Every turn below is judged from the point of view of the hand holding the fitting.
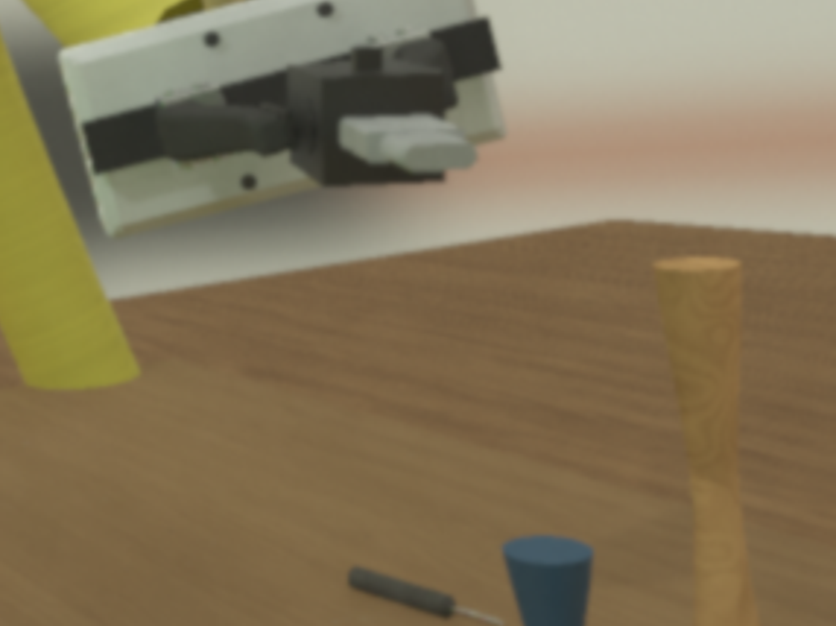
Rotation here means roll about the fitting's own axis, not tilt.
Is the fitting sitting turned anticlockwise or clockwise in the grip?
anticlockwise
